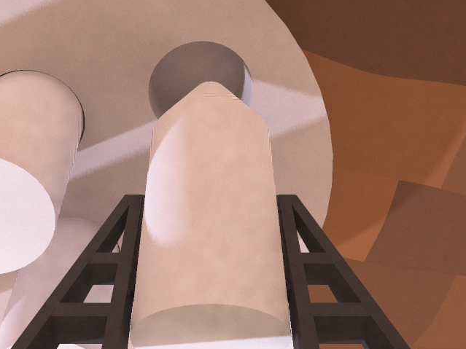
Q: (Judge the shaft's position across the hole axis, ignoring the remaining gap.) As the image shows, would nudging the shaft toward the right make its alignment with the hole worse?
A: Yes
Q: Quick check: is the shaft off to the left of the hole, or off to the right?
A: It's off to the right.
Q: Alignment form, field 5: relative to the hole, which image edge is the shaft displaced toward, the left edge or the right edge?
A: Right edge
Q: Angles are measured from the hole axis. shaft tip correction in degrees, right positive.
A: -10
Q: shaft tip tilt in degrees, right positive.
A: 10
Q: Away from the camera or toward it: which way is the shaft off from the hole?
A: toward
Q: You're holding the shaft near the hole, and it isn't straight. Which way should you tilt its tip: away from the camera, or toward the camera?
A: away
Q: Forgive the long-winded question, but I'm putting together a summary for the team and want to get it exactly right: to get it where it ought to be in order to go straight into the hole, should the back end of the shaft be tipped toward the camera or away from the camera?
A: Toward
